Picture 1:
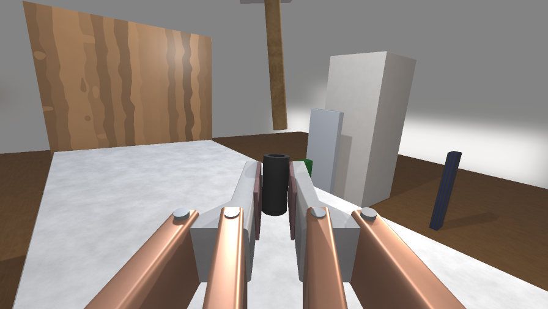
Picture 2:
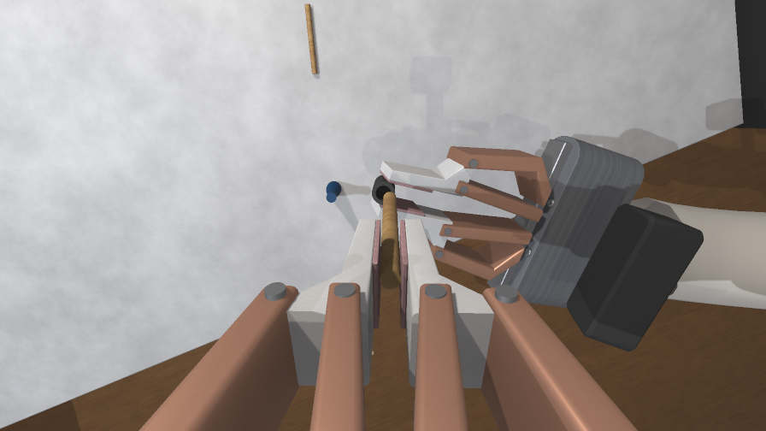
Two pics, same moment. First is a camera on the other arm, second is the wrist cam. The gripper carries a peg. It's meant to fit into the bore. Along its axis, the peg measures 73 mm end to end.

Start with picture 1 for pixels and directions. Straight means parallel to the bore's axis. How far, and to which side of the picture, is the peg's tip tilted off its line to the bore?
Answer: 7° to the right

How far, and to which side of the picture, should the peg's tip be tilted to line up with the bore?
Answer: 7° to the left

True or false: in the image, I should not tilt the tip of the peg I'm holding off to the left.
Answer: False

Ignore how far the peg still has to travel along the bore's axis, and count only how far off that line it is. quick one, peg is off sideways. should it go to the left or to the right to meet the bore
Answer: to the left

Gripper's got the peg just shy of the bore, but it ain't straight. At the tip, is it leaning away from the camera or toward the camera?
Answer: Away

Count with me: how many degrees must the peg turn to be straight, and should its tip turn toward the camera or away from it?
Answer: 2 degrees, toward the camera.

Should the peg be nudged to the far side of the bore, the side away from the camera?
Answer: Yes
